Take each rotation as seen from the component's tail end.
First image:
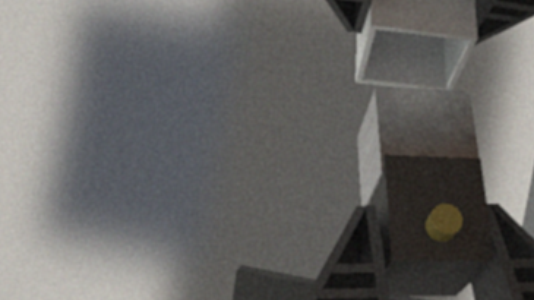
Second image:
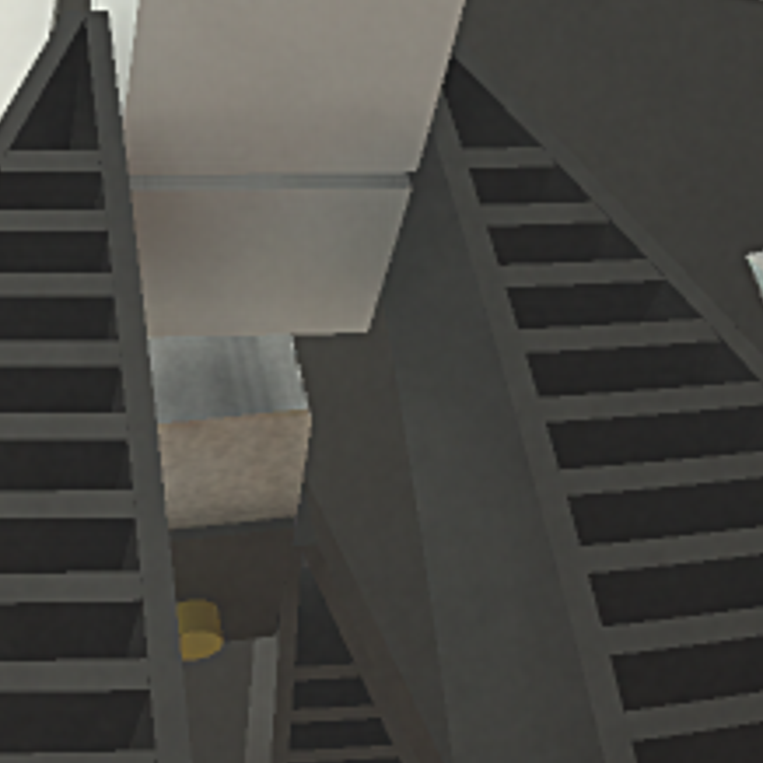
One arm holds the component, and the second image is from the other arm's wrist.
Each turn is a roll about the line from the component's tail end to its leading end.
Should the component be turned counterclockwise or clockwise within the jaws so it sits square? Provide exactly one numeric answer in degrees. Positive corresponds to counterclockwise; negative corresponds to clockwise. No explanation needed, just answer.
5
